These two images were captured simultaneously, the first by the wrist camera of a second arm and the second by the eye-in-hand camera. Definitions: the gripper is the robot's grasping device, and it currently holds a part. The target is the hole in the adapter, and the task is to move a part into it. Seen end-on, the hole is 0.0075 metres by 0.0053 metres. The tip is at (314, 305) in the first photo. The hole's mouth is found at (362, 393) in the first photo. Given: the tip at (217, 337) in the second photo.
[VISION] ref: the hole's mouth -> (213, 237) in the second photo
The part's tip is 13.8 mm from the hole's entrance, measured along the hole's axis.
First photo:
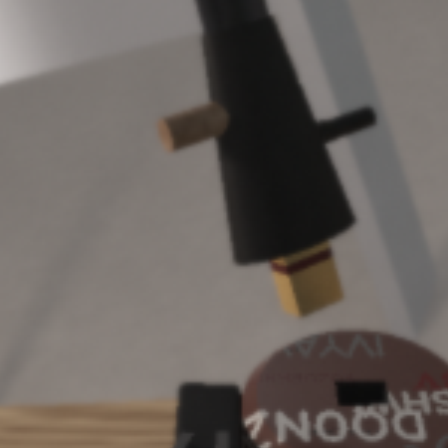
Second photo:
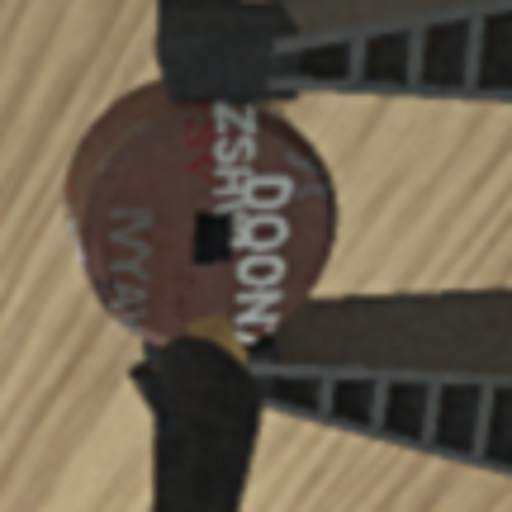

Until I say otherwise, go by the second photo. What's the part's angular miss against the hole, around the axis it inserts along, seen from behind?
28 degrees counterclockwise

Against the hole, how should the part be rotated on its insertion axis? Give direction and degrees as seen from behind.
Clockwise 28°

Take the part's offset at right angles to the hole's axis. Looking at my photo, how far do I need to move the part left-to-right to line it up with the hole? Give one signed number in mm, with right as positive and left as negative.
+3 mm

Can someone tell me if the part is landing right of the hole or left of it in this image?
It's landing left of it.

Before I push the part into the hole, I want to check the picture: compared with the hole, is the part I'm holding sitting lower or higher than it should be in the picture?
lower

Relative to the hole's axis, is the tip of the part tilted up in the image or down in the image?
up

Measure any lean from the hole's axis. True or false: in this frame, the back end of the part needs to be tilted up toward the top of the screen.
True
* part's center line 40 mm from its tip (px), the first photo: (236, 22)
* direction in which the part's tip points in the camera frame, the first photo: [0.25, 0.96, 0.13]
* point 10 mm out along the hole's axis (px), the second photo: (233, 267)
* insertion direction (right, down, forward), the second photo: [-0.17, -0.33, 0.93]
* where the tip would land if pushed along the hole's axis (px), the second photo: (190, 292)
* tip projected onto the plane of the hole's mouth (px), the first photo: (308, 381)

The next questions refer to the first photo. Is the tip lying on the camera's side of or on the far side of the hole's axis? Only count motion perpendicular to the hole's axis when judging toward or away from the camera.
far side

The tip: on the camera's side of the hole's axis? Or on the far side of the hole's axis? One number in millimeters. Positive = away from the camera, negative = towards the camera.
2

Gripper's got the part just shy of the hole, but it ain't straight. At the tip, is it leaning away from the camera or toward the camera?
Toward

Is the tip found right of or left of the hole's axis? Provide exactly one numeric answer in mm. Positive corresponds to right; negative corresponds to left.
-8

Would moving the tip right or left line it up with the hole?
right
